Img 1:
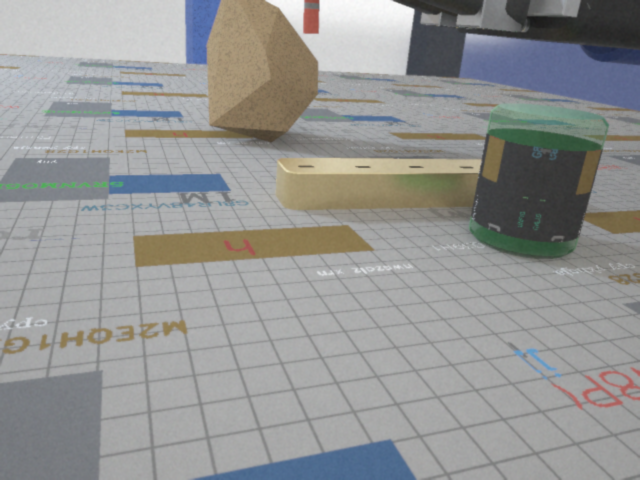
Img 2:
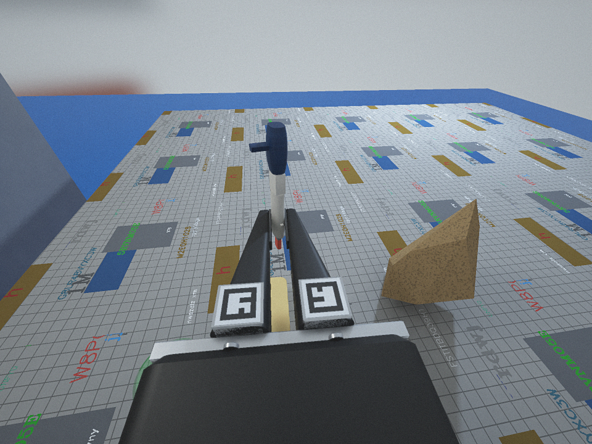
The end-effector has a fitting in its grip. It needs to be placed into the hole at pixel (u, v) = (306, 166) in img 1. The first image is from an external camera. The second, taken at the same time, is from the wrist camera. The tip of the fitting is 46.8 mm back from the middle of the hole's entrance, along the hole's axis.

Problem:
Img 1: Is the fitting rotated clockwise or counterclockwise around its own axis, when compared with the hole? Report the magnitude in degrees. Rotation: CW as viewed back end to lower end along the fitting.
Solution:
Unclear from this view: probably between 9.0 deg counterclockwise and 37.0 deg counterclockwise. I'd look again from closer, or from another side.

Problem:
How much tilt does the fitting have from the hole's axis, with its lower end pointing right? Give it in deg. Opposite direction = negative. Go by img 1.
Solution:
2.5

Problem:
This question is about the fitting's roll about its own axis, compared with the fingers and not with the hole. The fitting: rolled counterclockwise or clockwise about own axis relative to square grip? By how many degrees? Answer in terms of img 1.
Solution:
Can't tell exactly from this view: somewhere between 3.0 deg clockwise and 25.0 deg counterclockwise. I'd look again from closer, or from another side.

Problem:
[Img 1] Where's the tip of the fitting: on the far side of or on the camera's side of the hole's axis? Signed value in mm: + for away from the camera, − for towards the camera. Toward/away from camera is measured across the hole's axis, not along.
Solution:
9

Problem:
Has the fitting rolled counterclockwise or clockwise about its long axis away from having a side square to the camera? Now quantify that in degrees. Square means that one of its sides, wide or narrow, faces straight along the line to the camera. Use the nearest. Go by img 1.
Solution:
Unclear from this view: probably between 19.0 deg counterclockwise and 47.0 deg counterclockwise. I'd look again from closer, or from another side.

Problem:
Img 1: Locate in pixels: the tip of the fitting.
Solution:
[310, 33]

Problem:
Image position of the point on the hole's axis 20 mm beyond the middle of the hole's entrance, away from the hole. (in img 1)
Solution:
[309, 113]

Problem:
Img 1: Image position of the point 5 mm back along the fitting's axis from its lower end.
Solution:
[311, 19]

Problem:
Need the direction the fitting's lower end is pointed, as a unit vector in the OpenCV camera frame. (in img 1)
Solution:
[-0.03, 0.93, 0.36]

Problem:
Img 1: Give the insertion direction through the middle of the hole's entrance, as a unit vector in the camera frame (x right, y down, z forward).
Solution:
[-0.08, 0.93, 0.37]

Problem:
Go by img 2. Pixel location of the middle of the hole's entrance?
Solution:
[269, 287]

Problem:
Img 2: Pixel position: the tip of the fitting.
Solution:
[278, 246]

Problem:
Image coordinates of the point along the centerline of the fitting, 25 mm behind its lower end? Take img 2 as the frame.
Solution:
[277, 216]

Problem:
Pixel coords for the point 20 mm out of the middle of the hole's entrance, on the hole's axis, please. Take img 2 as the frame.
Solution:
[267, 271]

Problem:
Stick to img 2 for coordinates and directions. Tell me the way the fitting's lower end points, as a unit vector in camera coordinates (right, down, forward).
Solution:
[-0.03, 0.78, 0.62]

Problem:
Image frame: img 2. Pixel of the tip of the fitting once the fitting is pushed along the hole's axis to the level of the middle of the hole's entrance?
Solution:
[280, 287]

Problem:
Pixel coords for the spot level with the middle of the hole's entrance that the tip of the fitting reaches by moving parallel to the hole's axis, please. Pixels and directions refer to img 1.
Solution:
[302, 161]
